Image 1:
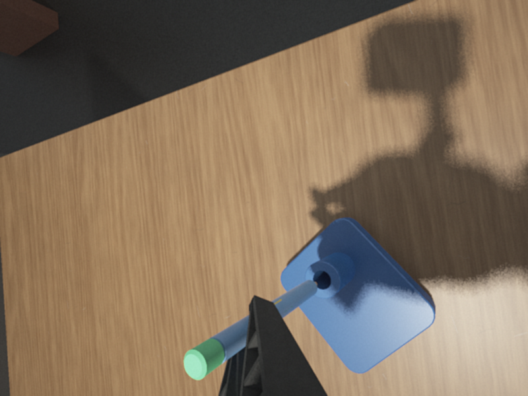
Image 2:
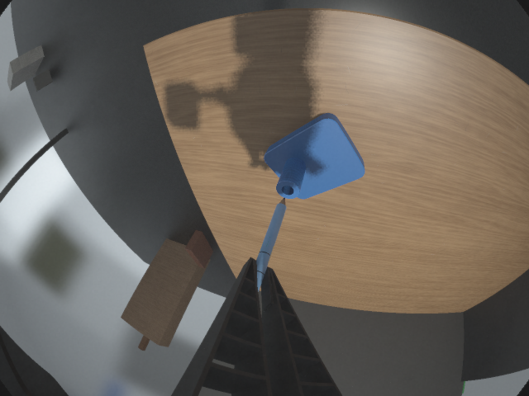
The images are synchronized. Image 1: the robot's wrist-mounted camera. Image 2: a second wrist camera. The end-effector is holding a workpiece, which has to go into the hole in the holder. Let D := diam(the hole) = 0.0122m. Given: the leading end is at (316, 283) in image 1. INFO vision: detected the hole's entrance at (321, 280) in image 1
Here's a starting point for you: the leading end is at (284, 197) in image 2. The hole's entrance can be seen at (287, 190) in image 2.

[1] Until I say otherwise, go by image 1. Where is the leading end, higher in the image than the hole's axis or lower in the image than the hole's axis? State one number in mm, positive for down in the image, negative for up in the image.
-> -0.6
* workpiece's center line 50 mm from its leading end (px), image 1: (281, 307)
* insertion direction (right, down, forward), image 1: [0.48, 0.00, 0.88]
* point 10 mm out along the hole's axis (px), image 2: (285, 197)
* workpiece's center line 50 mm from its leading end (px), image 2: (269, 242)
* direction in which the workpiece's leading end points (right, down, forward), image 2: [0.30, -0.69, 0.65]
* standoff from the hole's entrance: 10.8 mm
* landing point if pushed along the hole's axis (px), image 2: (287, 189)
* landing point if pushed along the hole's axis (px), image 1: (322, 279)
